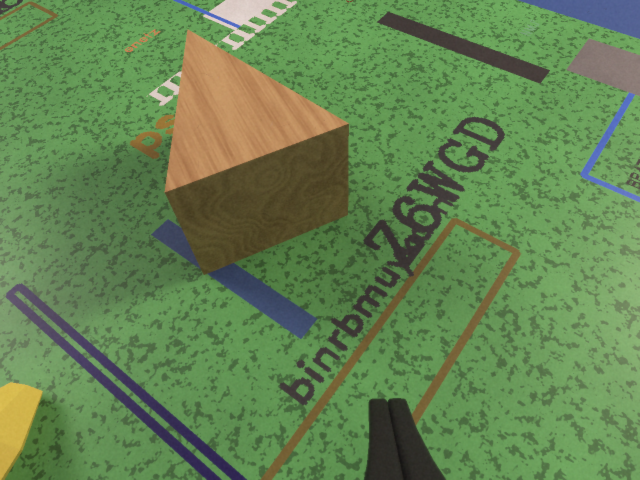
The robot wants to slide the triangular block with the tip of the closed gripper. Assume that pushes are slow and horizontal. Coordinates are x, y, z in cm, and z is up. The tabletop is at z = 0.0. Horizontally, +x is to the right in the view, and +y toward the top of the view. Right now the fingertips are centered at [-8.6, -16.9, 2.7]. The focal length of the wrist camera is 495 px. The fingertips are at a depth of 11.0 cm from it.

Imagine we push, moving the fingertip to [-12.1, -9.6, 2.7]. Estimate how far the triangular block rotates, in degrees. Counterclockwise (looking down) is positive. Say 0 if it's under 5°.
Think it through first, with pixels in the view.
The push goes from [387, 408] to [252, 166].
In the view, it goes mostly up.
The center of mass is at [244, 158]. Projected to the push's height, it's at [241, 145].
The push's line passes through the center of mass.
Pushing up, through the center of mass, slides it with almost no turn.
Answer: 0

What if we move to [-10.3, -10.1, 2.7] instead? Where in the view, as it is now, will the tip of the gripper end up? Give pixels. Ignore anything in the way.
[311, 178]

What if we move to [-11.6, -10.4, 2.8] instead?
[267, 184]

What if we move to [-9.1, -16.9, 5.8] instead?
[370, 360]

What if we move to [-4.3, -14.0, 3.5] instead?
[559, 271]

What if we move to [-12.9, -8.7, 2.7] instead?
[231, 146]

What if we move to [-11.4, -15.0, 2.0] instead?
[270, 343]
